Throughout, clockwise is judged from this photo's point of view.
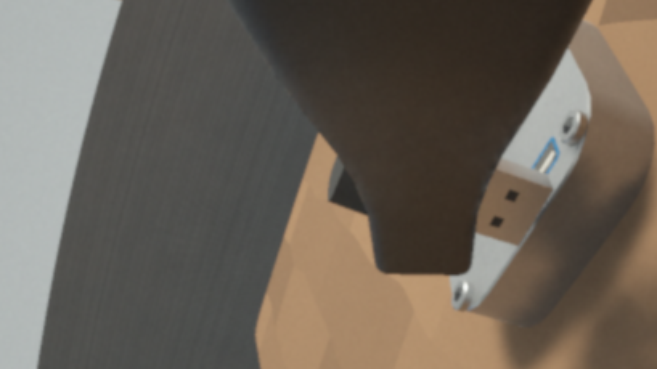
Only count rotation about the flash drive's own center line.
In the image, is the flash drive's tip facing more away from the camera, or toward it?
away
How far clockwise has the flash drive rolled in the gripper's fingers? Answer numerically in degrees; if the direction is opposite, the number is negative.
-25
